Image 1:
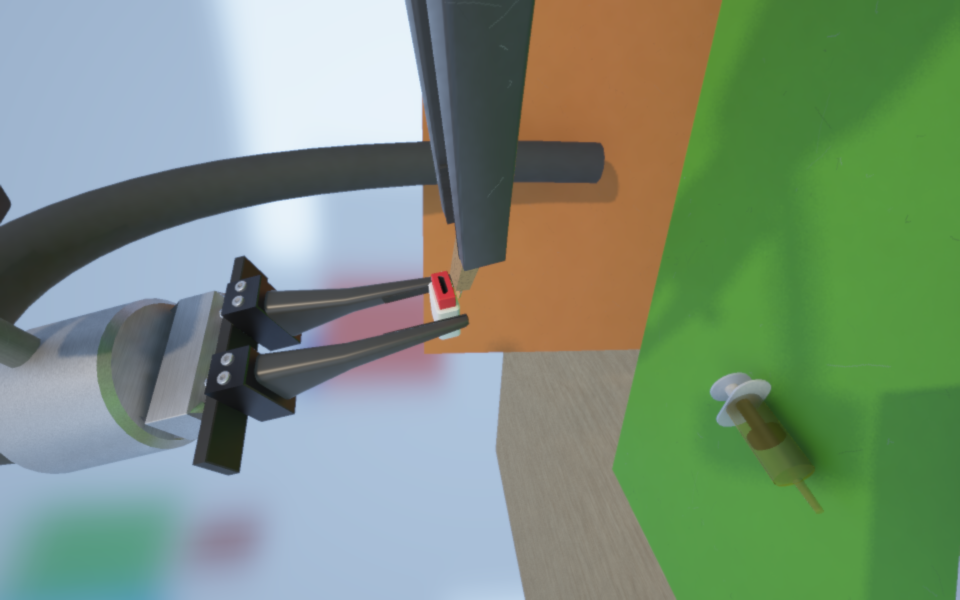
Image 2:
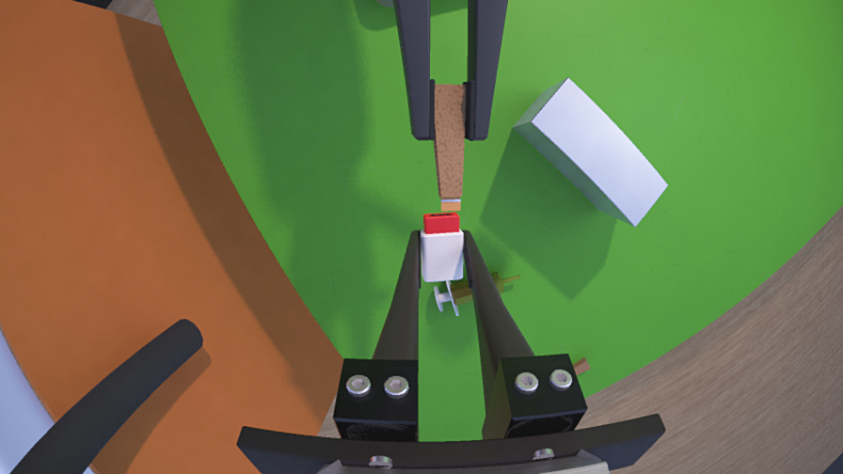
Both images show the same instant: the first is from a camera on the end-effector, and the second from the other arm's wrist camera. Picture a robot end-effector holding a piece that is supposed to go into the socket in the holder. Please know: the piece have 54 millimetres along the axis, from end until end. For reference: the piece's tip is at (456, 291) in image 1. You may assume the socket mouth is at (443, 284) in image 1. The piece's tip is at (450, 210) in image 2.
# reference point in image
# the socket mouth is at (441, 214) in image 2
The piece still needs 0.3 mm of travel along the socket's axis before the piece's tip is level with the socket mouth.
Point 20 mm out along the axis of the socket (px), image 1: (440, 250)
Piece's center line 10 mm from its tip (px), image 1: (461, 274)
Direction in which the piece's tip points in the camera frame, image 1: [-0.22, 0.60, 0.77]
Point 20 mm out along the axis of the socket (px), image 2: (440, 166)
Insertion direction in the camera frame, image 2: [0.03, 0.95, 0.31]
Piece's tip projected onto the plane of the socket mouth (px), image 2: (450, 211)
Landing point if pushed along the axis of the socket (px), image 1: (456, 291)
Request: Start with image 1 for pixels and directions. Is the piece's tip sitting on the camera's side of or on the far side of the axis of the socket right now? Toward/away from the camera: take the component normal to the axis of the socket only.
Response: Camera's side
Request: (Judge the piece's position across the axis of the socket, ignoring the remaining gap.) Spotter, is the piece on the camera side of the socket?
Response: Yes
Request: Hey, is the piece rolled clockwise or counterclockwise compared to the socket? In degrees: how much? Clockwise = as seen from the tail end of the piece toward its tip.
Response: 0.0°
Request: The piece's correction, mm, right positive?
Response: -5 mm
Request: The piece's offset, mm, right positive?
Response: 5 mm
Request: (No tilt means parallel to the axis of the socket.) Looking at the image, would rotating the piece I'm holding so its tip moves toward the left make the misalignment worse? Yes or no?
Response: Yes
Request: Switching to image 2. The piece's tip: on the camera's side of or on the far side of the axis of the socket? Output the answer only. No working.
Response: Far side
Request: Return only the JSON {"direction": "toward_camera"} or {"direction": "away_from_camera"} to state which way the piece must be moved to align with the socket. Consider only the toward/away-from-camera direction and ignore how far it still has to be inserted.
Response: {"direction": "toward_camera"}
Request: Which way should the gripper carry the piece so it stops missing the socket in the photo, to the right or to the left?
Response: It should carry it to the left.
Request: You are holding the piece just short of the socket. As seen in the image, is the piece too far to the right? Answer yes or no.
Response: Yes
